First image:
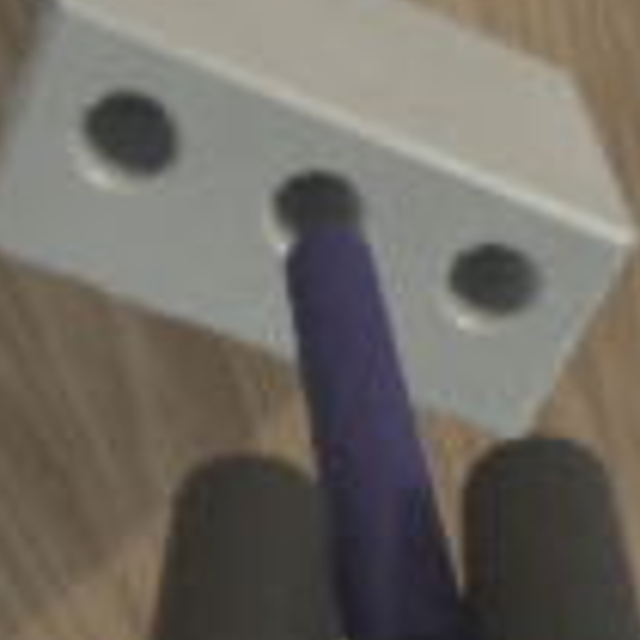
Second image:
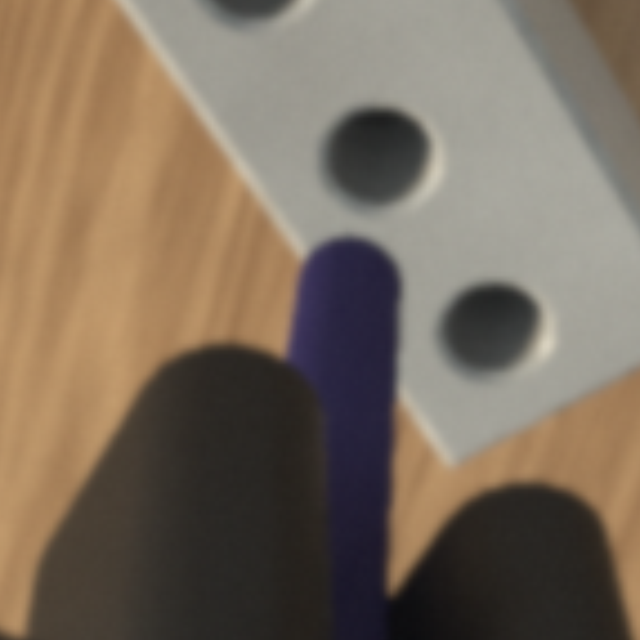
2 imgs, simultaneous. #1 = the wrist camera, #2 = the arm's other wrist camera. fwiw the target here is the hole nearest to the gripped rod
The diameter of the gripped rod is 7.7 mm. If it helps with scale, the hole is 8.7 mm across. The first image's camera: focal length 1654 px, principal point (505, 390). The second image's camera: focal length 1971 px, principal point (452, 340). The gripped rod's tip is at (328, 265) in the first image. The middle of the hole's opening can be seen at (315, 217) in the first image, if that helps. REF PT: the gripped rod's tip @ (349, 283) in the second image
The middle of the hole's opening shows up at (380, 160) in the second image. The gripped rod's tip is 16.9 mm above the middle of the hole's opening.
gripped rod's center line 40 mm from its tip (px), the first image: (389, 553)
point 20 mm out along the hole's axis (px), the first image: (320, 319)
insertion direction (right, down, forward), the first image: [-0.12, -0.52, 0.85]
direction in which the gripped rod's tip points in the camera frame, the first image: [-0.19, -0.53, 0.83]
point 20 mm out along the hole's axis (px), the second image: (386, 272)
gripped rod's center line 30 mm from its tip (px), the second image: (329, 488)
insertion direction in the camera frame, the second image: [-0.05, -0.48, 0.87]
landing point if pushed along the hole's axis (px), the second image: (348, 188)
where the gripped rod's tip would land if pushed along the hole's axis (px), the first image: (323, 183)

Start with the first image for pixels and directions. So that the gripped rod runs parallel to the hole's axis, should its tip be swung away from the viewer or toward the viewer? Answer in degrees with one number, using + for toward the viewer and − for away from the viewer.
-1.2

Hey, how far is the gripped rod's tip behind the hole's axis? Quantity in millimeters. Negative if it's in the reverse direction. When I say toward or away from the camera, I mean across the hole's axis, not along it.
-3

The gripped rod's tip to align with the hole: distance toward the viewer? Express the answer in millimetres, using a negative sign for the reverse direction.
-3

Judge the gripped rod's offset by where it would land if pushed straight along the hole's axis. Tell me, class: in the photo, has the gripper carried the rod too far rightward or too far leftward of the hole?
It has carried it too far rightward.

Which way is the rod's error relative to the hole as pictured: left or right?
Right
